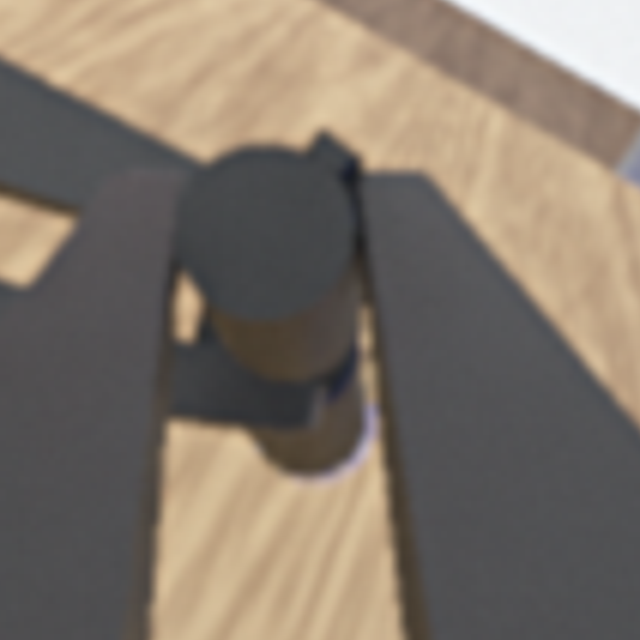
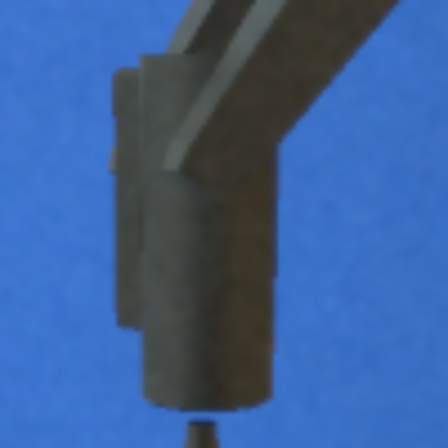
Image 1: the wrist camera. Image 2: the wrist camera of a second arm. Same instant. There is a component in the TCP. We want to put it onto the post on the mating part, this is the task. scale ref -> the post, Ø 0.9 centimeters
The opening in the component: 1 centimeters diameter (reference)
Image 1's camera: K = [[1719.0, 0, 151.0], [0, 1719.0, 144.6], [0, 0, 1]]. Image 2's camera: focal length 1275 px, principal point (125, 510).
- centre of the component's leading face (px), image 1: (289, 308)
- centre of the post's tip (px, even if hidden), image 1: (262, 297)
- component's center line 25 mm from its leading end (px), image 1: (267, 244)
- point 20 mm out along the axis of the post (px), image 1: (243, 247)
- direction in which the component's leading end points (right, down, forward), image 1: [0.13, 0.27, 0.95]
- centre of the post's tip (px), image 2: (201, 422)
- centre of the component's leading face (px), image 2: (206, 397)
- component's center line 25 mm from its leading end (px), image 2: (210, 111)
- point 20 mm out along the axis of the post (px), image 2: (203, 195)
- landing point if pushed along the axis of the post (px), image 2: (206, 415)
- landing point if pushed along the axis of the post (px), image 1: (290, 311)
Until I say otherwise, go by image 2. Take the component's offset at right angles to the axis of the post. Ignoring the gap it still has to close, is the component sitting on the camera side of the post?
No
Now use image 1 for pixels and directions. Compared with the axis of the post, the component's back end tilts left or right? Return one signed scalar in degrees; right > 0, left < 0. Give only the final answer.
0
